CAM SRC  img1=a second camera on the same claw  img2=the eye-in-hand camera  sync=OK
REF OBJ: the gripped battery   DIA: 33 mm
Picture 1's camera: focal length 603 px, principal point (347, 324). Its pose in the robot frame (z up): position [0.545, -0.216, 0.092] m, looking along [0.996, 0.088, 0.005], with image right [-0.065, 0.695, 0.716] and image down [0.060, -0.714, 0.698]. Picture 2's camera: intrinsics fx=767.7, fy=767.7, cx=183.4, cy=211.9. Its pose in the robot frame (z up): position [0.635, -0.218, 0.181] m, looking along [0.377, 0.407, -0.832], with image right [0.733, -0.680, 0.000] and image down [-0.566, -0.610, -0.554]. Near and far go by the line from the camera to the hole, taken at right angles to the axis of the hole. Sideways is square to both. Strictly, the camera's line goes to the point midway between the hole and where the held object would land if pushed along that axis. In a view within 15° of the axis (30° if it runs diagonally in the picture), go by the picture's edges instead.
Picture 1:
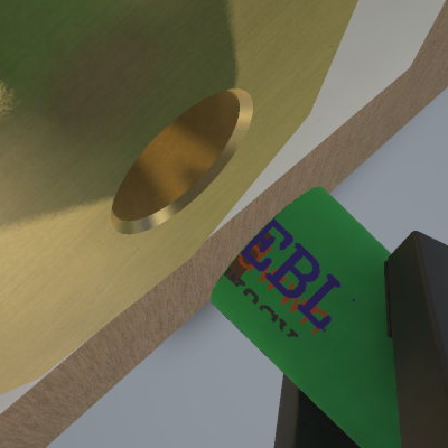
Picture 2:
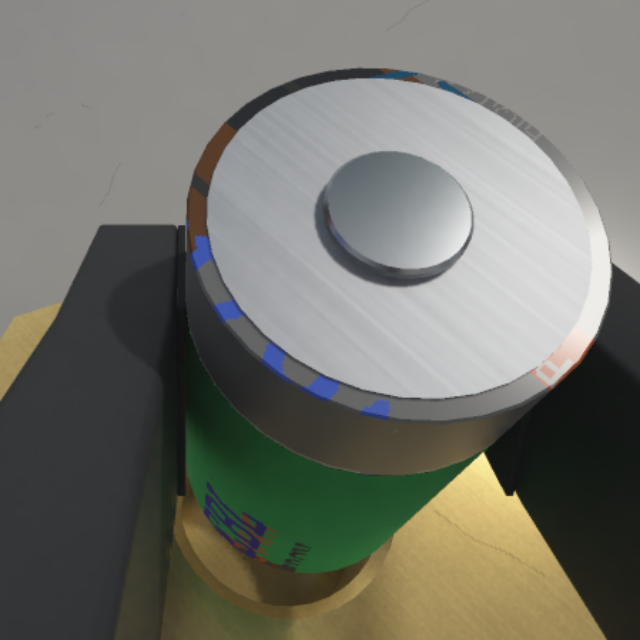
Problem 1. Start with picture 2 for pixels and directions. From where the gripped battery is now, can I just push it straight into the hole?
Yes. It's lined up and straight, so push it straight in.
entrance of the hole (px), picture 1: (185, 165)
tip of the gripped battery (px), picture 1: (267, 245)
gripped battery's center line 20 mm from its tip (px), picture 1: (336, 312)
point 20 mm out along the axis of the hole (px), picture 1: (255, 233)
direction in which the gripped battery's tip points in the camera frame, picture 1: [-0.72, -0.70, -0.01]
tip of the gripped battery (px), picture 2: (298, 449)
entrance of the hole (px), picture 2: (281, 490)
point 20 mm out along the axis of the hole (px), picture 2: (295, 456)
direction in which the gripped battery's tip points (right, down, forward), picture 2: [0.00, 0.56, 0.83]
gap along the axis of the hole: 23.4 mm
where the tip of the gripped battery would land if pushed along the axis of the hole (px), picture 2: (281, 490)
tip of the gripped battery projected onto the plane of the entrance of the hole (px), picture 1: (185, 165)
